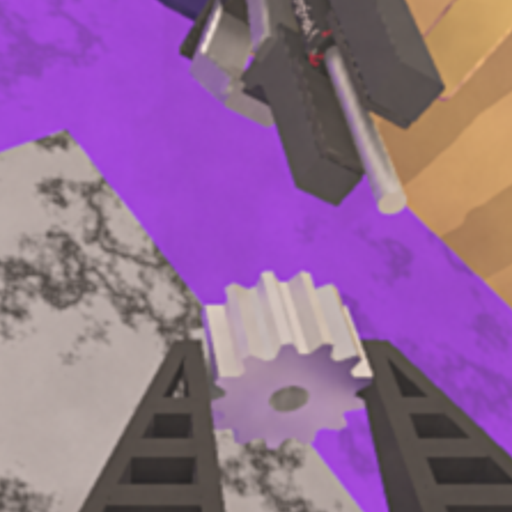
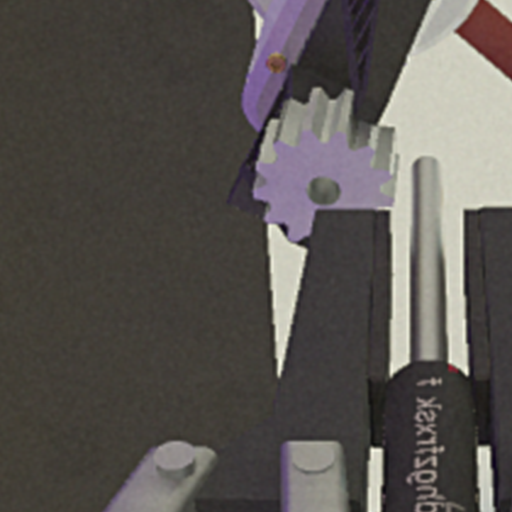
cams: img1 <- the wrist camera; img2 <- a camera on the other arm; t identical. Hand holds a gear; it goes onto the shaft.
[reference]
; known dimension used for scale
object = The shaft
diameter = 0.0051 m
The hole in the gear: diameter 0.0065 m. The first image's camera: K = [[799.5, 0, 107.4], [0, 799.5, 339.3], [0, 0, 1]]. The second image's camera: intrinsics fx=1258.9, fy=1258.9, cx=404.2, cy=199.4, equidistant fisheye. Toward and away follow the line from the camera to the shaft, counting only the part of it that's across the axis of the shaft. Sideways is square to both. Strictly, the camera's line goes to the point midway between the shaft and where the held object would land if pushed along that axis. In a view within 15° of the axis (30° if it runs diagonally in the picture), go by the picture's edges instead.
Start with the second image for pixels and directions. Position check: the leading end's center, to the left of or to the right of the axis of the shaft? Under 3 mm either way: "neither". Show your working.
Leading end at (323, 191), shaft at (426, 169)
Gap along the axis ≈ 23.8 mm
Pushed straight on, it lands at (314, 264)
Its miss has a component of 106.1 px left
Scale that way ≈ 6.11 px/mm
Offset = 106.1 / 6.11 = 17.4 mm
Answer: left
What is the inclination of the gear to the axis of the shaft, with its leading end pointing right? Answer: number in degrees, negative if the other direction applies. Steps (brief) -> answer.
Leading end at (323, 191)
10 mm back along its center line: (329, 162)
If it were straight, that would be at (326, 164)
The difference has a component of 2.2 px right
At about 5.24 px/mm, that's 2.2 / 5.24 = 0.4 mm
Its back end leans asin(0.4 / 10) = 2° that way, so its leading end points left
Answer: -2
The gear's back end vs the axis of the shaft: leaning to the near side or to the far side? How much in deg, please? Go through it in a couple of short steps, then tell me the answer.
Leading end at (323, 191)
10 mm back along its center line: (329, 162)
If it were straight, that would be at (326, 164)
The difference has a component of 1.8 px to the near side
At about 4.56 px/mm, that's 1.8 / 4.56 = 0.4 mm
Its back end leans asin(0.4 / 10) = 2° that way, so its leading end points to the far side
Answer: near side, 2°
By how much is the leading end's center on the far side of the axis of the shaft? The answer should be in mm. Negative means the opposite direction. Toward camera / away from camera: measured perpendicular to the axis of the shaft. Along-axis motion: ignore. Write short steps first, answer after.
The second image: leading end at (323, 191), shaft at (426, 169)
The first image: leading end at (269, 328), shaft at (392, 203)
Let g be the gap along the axis, d the offset away from the second image's camera, and s the offset to the right in the second image
s ≈ -17.4 mm
In the second image it looks -3.8 mm out along the axis: 0.5 g - 0.87 d - 0.08 s = -3.8
In the first image it looks -25.6 mm across the axis (right is positive): -0.61 d + 0.79 s = -25.6
Solving: g = 23.4 mm, d = 19.4 mm
Answer: 19.4
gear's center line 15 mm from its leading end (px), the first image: (287, 395)
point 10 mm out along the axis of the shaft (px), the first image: (406, 238)
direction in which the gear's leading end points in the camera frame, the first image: [-0.05, -0.72, 0.69]
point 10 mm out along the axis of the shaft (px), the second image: (426, 139)
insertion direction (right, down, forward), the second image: [-0.01, 0.52, -0.86]
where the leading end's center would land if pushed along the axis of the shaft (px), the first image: (252, 238)
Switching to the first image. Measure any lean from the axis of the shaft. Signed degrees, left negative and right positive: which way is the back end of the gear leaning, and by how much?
+3°
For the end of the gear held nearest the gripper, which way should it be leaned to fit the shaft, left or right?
left
